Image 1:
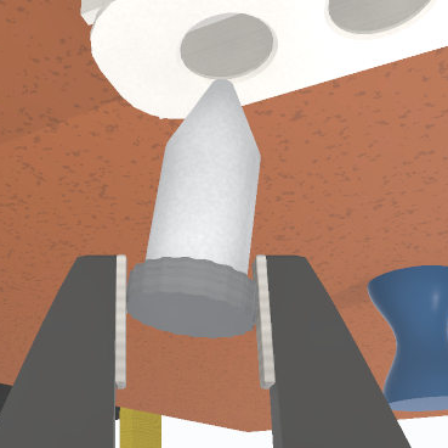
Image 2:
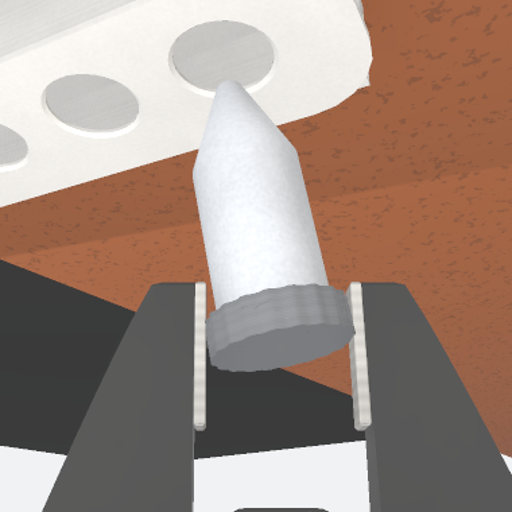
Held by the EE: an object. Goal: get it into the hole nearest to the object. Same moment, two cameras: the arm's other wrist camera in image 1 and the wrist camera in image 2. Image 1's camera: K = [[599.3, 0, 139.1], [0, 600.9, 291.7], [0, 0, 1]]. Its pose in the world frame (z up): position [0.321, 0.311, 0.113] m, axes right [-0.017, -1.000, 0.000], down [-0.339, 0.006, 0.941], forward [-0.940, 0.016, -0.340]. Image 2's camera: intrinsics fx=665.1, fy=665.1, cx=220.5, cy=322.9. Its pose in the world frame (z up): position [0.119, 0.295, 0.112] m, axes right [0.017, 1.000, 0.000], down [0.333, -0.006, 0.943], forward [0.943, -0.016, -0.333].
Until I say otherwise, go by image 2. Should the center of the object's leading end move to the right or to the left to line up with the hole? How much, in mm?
left, 1 mm
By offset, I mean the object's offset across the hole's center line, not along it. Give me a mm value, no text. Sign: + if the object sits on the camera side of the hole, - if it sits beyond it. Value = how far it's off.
2
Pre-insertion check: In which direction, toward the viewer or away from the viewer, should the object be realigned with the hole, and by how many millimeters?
Away from the viewer, 2 mm
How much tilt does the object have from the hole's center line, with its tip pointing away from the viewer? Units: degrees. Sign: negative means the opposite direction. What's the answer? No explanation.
-1
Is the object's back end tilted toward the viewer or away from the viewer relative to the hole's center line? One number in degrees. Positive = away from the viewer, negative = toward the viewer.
1
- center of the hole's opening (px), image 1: (226, 51)
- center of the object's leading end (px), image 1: (222, 86)
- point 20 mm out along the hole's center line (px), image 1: (231, 134)
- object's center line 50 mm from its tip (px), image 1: (188, 315)
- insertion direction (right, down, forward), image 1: [0.00, -0.94, 0.34]
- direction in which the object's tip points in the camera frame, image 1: [0.17, -0.92, 0.34]
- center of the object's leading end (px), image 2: (228, 89)
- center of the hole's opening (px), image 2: (223, 62)
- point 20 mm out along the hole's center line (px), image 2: (223, 153)
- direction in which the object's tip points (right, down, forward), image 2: [-0.17, -0.93, 0.32]
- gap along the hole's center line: 7 mm
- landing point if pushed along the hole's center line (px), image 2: (228, 56)
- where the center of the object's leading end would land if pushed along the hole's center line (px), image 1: (220, 57)
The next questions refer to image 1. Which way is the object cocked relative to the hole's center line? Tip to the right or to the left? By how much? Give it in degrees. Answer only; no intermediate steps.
right, 9°
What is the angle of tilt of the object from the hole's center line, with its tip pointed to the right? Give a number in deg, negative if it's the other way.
9
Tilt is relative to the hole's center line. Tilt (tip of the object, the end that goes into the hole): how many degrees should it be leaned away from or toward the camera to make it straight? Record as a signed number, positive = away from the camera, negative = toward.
-2°
